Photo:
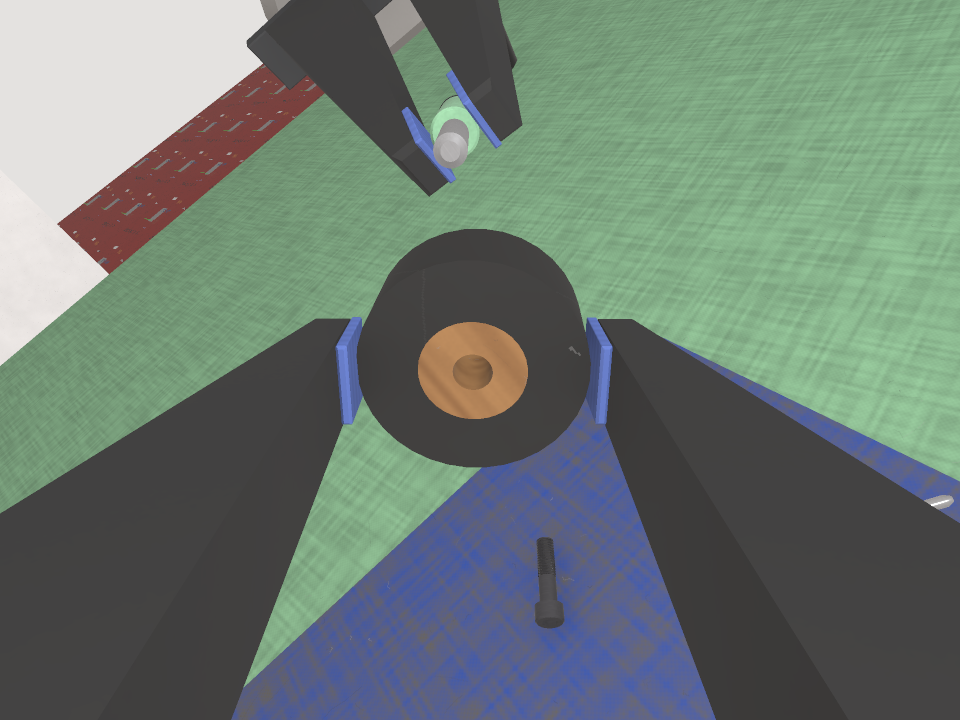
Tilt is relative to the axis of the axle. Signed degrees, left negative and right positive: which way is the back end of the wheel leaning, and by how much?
-2.9°
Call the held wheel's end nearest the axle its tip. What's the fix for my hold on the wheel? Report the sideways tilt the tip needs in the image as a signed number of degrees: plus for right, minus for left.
-2.9°
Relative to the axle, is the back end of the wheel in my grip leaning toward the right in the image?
No
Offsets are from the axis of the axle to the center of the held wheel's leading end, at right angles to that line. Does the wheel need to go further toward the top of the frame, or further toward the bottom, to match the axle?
Further toward the top
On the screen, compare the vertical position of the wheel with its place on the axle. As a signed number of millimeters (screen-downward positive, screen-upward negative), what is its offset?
+31.4 mm
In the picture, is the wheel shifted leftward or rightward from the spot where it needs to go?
It's shifted rightward.
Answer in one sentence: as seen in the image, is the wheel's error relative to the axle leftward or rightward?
Its error is rightward.
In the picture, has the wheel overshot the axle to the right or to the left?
It has overshot to the right.
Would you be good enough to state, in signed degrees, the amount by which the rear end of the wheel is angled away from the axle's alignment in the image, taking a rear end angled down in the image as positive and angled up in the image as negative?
+2.2°
